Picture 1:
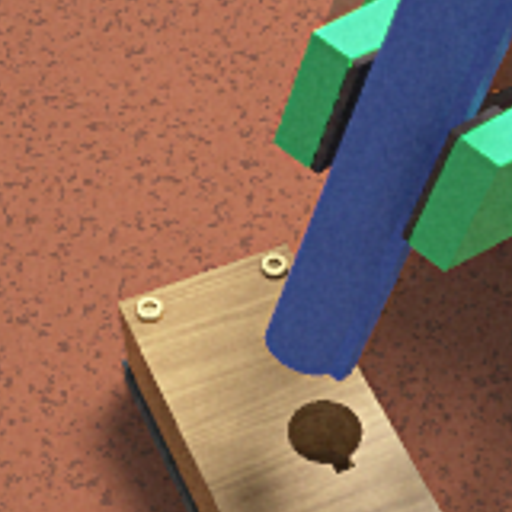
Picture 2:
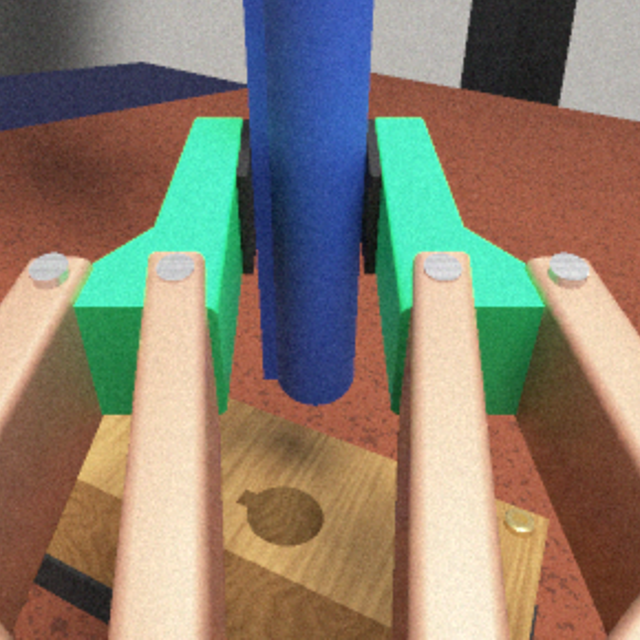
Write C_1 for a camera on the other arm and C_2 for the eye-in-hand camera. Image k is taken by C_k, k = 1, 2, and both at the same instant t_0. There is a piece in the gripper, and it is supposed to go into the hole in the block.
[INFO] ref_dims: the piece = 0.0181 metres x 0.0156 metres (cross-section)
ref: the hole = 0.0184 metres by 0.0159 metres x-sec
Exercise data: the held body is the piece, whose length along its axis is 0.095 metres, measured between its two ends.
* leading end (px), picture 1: [303, 346]
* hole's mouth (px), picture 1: [324, 431]
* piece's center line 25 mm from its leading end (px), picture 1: [348, 242]
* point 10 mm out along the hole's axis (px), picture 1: [326, 404]
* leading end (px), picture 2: [315, 371]
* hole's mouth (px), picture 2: [285, 514]
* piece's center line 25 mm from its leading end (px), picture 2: [315, 283]
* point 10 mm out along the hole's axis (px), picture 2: [289, 472]
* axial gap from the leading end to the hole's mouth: 30.9 mm
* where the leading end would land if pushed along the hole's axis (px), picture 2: [301, 502]
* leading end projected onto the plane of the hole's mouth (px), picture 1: [301, 434]

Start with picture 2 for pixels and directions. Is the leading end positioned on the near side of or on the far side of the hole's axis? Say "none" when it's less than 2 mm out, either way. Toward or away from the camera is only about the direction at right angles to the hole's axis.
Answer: far side

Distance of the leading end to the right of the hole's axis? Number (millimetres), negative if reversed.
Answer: 3.1

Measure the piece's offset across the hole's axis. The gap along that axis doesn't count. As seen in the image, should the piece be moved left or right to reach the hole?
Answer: Left

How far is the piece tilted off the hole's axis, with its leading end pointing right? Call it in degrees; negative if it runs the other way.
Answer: 4

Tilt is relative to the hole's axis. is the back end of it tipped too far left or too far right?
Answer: left

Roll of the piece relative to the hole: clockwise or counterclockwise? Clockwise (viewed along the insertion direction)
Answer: counterclockwise

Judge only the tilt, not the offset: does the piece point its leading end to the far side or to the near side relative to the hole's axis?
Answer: far side

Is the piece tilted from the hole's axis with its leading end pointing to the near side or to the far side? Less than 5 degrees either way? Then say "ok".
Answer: far side
